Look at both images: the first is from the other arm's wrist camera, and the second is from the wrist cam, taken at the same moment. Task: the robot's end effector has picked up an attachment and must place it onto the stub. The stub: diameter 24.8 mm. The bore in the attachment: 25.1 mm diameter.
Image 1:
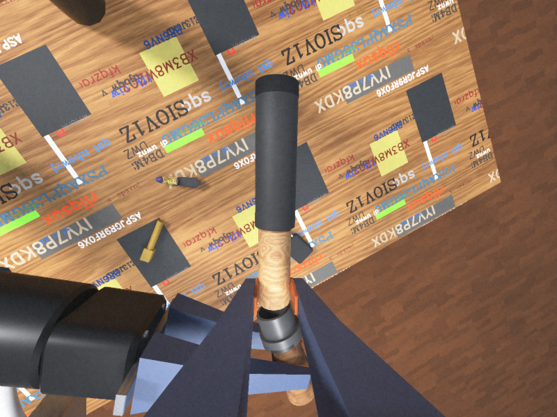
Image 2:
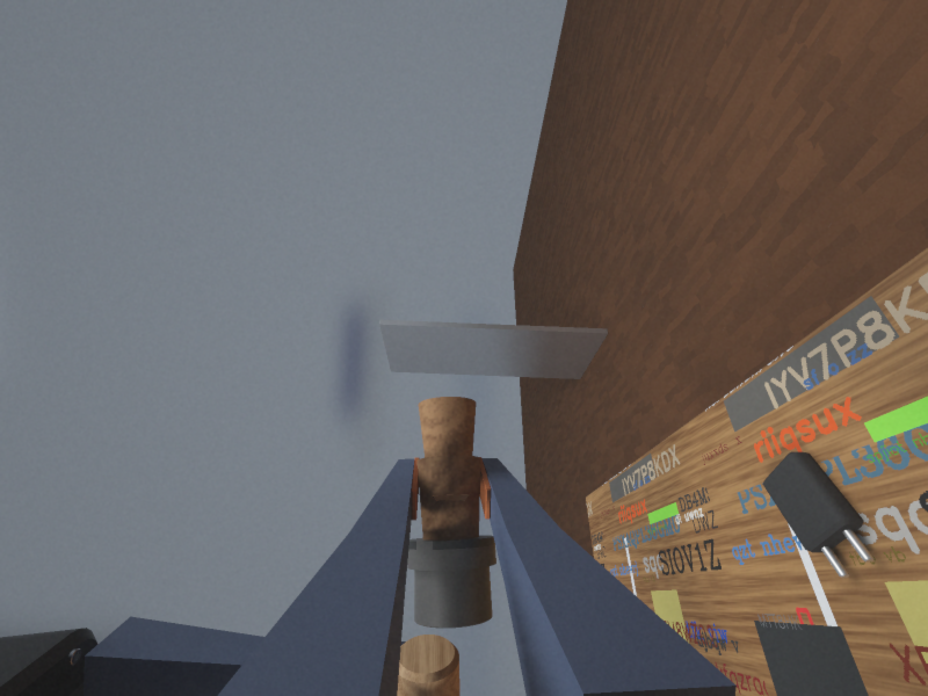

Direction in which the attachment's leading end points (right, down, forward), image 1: [-0.30, -0.94, -0.15]
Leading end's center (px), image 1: [273, 308]
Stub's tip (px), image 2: [426, 652]
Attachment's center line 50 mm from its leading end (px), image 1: [290, 358]
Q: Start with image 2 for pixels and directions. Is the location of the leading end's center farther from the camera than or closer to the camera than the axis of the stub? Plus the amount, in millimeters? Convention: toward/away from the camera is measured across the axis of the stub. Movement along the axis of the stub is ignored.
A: Farther, 1 mm
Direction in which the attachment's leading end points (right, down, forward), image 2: [0.04, 0.92, -0.40]
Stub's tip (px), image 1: [273, 302]
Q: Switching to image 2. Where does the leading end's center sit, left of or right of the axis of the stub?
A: Right
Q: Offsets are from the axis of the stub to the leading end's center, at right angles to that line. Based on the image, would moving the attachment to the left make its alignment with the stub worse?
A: No
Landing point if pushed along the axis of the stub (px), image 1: [273, 295]
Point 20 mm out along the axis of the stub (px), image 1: [273, 325]
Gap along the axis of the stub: 11 mm
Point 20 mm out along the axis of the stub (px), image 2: [426, 596]
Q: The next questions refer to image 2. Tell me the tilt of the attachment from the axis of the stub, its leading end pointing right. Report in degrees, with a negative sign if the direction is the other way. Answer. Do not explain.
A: 1
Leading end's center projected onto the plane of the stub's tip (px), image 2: [453, 649]
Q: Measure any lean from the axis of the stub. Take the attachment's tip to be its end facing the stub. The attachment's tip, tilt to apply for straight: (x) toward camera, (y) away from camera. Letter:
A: y
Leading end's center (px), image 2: [453, 617]
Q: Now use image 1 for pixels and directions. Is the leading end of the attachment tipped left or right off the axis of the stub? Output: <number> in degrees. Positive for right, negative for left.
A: -19
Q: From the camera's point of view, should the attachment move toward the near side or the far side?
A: Toward the near side.
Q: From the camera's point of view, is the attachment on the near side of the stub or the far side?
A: The far side.
